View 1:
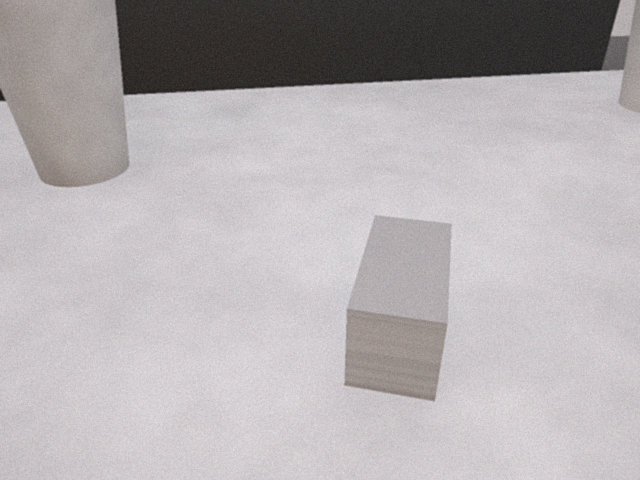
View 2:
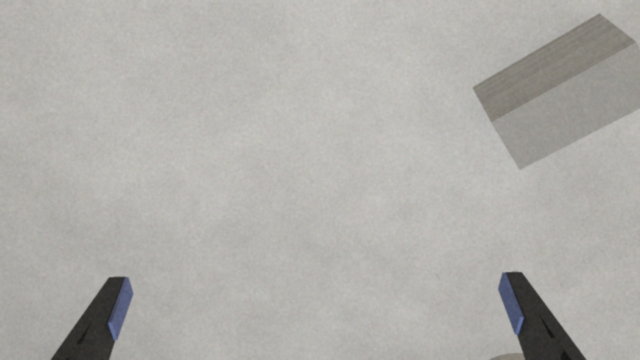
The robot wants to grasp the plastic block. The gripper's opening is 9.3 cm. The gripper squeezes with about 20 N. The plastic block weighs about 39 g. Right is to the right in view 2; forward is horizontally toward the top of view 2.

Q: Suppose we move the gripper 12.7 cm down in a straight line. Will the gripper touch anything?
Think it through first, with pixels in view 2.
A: Path of the gripper's tip: (316, 282) to (313, 71)
Height above the table: 11.2 cm to -1.5 cm
After 11.3 cm, a finger hits the table at (424, 90).
Answer: Yes.
